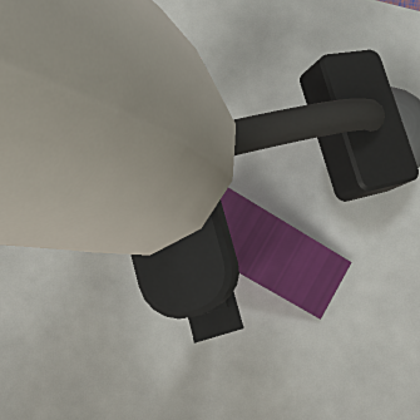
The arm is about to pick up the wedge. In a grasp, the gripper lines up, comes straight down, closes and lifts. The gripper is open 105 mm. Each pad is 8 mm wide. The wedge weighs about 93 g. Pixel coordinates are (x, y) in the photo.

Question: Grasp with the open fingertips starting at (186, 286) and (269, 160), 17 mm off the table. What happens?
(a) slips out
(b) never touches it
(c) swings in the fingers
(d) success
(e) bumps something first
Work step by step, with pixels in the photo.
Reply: Way in: clear.
The fingers overlap it by 19 mm from their tips.
Width at the pads: 45 mm
Once gripped, the pads press on it head-on.
Weight: about 93 g
Center of mass: (252, 242), 22 mm horizontally from the middle of where it's gripped
The pads can hold that.
Answer: d
